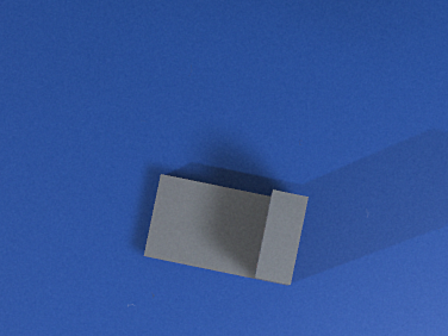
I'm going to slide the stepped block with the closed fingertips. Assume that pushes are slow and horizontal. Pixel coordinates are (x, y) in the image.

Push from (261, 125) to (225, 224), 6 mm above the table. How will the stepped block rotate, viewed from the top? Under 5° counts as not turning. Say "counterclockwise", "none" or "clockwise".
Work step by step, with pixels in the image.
In the image, it goes mostly down.
The center of mass is at (249, 234).
The push's line passes left of the center of mass.
Pushing down, left of the center of mass, turns it counterclockwise.
Answer: counterclockwise
